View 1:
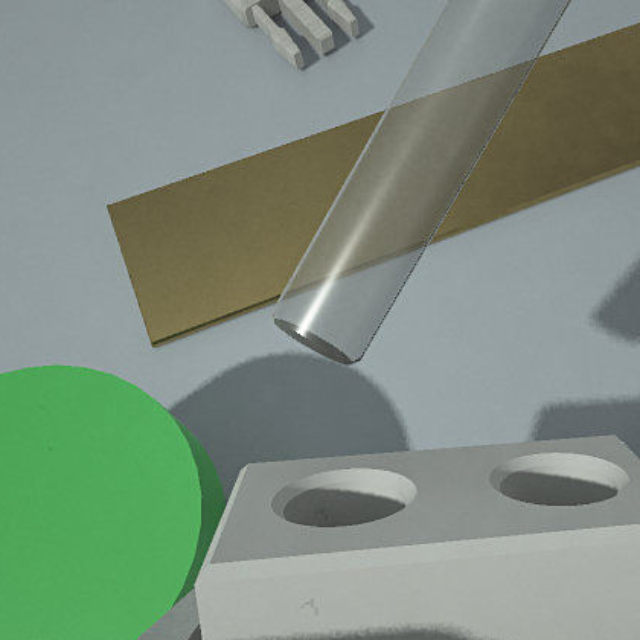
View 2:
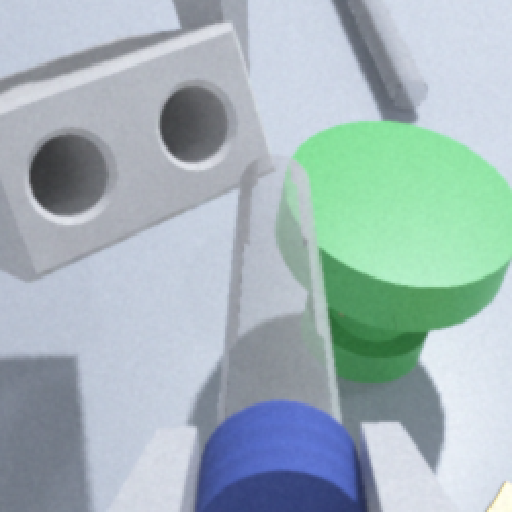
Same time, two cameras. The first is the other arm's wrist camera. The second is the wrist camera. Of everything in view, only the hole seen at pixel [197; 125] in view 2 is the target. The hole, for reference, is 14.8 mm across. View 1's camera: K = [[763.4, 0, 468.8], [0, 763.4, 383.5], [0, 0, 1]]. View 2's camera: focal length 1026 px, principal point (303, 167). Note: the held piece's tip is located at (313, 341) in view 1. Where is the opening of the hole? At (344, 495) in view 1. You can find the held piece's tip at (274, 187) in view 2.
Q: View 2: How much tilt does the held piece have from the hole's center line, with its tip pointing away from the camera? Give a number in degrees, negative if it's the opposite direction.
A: +30
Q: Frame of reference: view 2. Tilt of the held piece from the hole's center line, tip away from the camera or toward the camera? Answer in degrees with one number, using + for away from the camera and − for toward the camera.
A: +30
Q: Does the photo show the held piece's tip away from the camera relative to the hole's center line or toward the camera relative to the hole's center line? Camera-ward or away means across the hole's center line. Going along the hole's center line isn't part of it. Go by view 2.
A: away
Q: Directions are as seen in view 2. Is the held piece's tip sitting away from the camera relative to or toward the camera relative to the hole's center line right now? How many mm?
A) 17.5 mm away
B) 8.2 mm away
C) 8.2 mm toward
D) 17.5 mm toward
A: B
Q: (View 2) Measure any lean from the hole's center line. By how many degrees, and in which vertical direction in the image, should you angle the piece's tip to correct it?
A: 16° down
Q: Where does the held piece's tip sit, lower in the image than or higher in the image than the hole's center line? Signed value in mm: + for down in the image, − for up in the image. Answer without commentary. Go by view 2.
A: +10.2
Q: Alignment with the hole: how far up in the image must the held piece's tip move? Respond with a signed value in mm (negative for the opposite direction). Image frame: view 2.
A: +10.2
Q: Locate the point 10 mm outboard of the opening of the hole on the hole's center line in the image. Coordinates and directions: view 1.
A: (338, 416)
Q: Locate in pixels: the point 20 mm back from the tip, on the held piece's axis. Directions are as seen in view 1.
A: (390, 207)
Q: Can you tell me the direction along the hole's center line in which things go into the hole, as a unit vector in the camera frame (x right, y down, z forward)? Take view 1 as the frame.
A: [0.03, 0.96, 0.26]
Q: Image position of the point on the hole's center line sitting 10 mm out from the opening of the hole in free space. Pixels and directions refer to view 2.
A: (222, 126)
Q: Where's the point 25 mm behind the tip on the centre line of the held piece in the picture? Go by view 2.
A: (275, 234)
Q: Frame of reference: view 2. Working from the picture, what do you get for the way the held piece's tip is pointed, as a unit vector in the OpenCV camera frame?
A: [-0.03, -0.28, 0.96]
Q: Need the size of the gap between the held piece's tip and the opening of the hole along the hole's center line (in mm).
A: 16.5
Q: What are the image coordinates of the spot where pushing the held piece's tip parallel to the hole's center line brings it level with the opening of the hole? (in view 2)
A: (230, 181)
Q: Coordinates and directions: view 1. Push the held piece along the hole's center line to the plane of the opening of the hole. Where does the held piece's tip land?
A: (324, 460)
